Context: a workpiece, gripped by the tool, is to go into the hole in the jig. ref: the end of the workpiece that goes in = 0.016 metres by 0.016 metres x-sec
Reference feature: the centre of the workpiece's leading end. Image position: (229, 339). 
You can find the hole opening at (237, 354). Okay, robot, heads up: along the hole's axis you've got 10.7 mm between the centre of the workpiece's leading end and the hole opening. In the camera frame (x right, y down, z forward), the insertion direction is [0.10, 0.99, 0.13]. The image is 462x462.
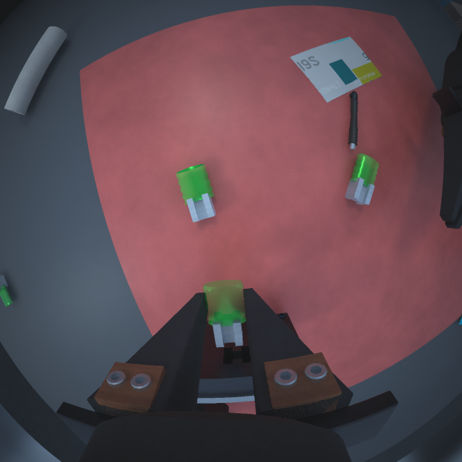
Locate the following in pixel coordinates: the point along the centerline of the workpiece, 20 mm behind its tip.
(226, 312)
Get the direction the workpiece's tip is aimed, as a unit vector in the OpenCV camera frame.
[0.10, 0.99, 0.13]
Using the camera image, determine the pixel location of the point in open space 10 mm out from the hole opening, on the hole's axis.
(235, 342)
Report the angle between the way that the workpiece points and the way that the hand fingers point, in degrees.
94
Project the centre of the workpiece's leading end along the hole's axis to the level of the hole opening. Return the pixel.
(231, 352)
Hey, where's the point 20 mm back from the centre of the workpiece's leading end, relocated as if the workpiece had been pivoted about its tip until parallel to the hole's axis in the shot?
(226, 312)
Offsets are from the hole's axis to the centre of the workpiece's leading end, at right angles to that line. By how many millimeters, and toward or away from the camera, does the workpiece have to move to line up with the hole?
3.4 mm toward the camera.
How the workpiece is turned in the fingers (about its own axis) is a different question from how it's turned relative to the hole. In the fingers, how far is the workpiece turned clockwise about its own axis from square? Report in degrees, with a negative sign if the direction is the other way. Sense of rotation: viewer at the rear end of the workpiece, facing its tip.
0
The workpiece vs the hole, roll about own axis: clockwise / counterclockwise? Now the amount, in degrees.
0°
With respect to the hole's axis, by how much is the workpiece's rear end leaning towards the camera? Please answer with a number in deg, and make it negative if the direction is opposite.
0
